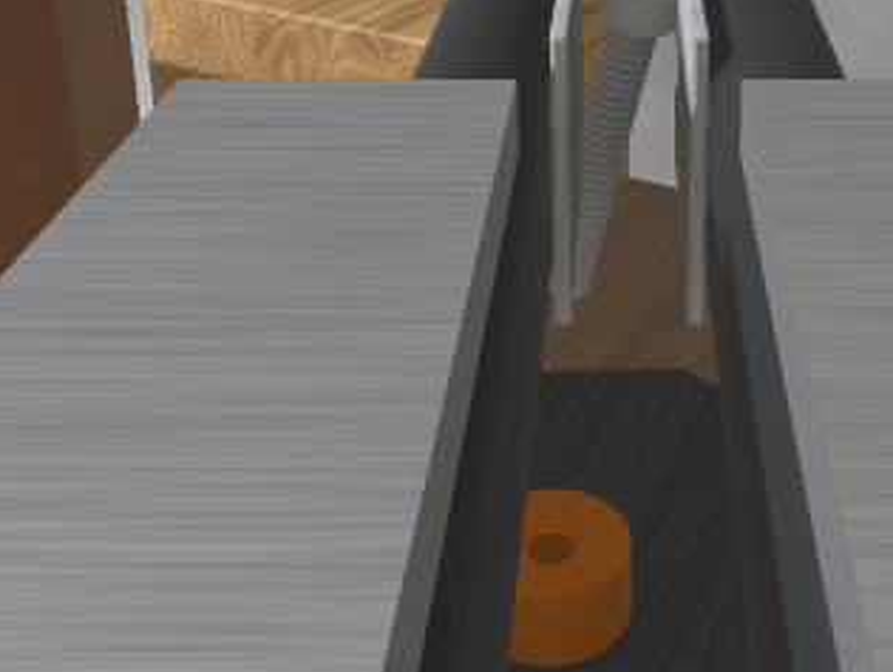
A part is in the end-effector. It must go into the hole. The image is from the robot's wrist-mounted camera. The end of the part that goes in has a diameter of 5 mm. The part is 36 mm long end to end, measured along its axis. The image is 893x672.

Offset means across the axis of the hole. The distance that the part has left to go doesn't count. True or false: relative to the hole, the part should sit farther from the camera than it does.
True
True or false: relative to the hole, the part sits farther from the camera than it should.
False
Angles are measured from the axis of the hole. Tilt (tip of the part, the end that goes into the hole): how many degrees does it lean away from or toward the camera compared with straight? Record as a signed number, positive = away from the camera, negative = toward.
6.7°
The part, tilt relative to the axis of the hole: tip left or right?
Left
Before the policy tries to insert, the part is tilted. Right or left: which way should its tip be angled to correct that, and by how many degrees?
Right, 13.0 degrees
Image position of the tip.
(565, 283)
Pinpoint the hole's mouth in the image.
(550, 541)
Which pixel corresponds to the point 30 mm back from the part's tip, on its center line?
(633, 27)
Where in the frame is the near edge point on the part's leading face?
(565, 298)
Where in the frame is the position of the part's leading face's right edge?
(588, 287)
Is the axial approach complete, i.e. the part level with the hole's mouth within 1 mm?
No
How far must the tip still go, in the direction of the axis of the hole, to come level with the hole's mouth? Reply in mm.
36.3 mm
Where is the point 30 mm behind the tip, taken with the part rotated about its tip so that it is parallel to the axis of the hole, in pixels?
(561, 7)
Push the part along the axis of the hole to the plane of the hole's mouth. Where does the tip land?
(569, 574)
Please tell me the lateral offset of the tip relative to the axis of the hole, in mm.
6.0 mm
